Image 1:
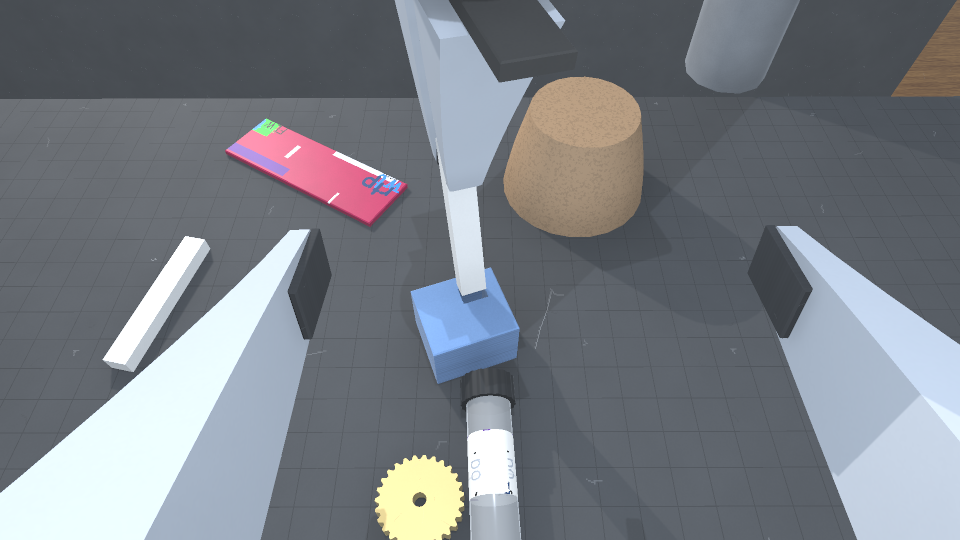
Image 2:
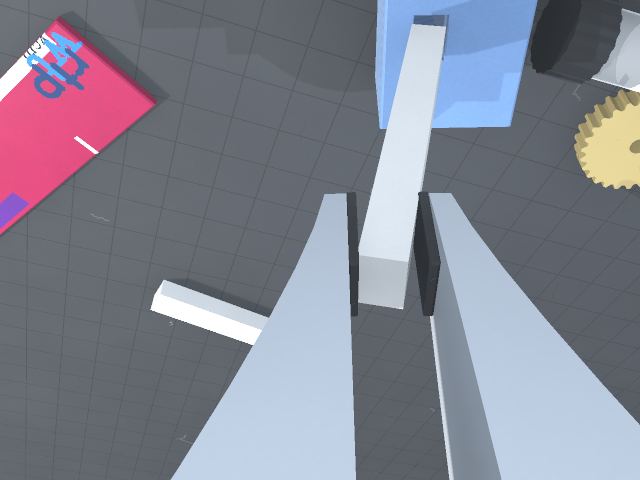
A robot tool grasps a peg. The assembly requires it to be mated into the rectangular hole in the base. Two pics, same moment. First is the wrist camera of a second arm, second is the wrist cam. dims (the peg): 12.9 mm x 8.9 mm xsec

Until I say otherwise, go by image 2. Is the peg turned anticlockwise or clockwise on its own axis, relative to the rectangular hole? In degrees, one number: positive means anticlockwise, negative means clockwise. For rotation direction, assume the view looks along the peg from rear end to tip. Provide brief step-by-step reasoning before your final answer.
Across its tip, its midline runs from (410, 46) to (443, 49)
Matched to the rectangular hole, that would run from (410, 46) to (443, 49)
So it's rolled about 0°
Answer: 0
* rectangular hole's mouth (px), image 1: (473, 292)
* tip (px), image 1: (471, 286)
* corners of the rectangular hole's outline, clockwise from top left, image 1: (458, 289), (482, 282), (488, 296), (463, 303)
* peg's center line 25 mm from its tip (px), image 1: (466, 249)
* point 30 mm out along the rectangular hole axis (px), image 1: (472, 257)
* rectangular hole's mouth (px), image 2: (429, 38)
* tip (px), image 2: (426, 47)
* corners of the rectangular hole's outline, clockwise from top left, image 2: (414, 16), (449, 15), (443, 60), (410, 61)
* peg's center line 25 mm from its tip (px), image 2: (416, 99)
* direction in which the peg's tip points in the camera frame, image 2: [0.21, -0.70, 0.68]
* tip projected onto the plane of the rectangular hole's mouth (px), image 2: (424, 40)
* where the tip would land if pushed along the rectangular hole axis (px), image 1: (471, 291)

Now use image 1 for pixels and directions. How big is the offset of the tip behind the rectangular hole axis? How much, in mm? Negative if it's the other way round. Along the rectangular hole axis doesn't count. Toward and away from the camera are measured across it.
1.0

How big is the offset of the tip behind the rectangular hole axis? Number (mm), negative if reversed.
1.0
